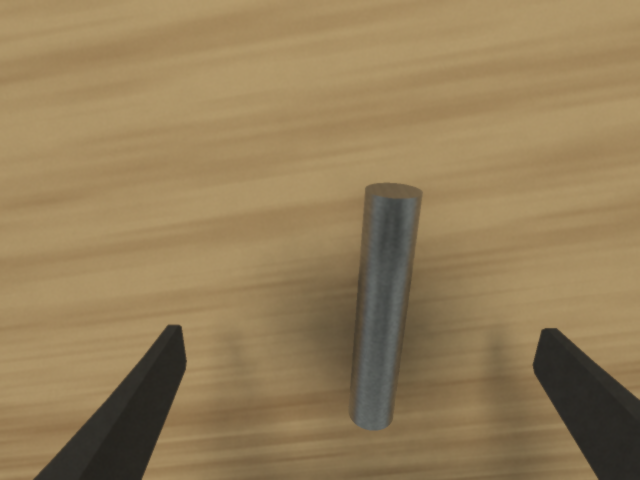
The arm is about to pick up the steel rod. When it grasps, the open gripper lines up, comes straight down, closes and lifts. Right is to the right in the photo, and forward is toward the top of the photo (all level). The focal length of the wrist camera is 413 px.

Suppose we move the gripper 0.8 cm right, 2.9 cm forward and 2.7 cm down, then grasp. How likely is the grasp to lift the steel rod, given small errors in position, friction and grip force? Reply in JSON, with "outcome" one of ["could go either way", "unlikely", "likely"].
{"outcome": "likely"}
